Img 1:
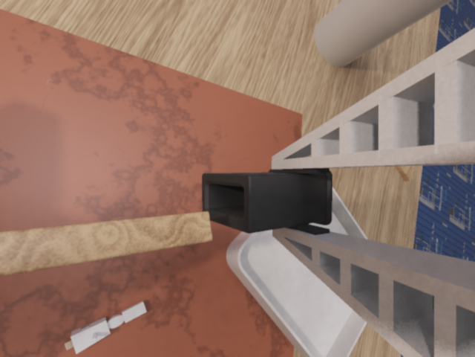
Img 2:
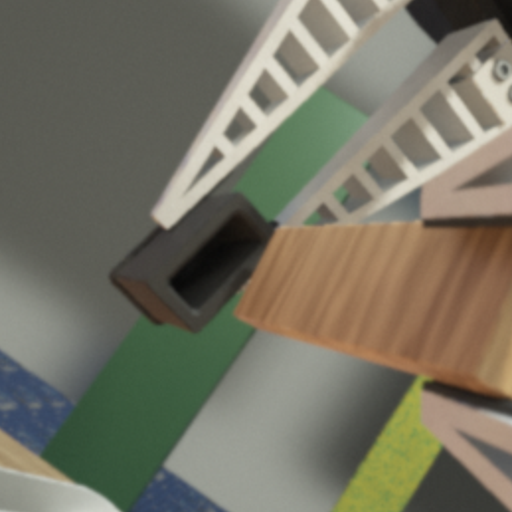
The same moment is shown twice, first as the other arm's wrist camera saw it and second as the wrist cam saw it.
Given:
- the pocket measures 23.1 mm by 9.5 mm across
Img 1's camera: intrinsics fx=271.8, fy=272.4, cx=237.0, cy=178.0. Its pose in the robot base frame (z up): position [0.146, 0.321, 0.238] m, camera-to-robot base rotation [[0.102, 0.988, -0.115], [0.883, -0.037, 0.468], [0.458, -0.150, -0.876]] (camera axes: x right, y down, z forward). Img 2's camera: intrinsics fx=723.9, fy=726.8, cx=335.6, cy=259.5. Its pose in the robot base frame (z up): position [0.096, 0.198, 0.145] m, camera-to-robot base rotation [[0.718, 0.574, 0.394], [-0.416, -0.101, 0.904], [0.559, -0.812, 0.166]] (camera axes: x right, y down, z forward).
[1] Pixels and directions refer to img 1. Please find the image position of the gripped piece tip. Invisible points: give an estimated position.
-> x=195, y=230
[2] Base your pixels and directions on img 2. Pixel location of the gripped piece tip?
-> x=269, y=278
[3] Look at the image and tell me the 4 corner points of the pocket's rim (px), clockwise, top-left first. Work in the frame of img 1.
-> x=205, y=183, x=242, y=187, x=242, y=219, x=206, y=209
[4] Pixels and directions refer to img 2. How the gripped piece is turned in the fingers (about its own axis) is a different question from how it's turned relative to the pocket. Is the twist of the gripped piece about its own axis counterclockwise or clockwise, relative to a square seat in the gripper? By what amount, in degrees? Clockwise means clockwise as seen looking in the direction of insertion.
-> clockwise, 29 degrees
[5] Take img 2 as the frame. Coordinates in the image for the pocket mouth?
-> x=218, y=261
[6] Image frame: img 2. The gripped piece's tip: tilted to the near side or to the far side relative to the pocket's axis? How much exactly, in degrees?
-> 0 degrees
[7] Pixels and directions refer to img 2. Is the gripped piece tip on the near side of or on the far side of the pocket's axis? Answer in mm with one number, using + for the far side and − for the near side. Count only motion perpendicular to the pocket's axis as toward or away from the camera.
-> 8.2
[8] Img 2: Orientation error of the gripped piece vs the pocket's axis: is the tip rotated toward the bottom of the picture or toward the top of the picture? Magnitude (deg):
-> 0 degrees
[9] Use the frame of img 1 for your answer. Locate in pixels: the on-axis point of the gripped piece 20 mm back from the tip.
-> x=122, y=240
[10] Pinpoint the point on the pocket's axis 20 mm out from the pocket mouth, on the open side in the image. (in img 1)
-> x=161, y=204
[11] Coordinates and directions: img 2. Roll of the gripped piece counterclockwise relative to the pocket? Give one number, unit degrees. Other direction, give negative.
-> 17
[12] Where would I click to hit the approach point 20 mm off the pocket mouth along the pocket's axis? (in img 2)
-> x=250, y=264
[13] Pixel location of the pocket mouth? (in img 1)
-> x=222, y=199
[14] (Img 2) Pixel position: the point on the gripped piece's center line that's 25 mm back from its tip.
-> x=321, y=284
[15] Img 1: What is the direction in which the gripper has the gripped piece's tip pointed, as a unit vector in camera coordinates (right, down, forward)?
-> [0.83, -0.02, 0.55]
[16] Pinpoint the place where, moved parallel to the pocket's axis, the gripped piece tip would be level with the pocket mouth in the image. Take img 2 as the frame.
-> x=251, y=276
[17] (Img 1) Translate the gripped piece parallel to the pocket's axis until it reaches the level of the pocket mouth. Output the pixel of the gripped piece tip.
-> x=227, y=225
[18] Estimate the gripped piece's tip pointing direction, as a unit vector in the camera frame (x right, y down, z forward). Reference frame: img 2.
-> [-0.47, -0.02, 0.88]
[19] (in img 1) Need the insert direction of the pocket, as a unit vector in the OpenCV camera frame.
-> [0.83, -0.02, 0.55]
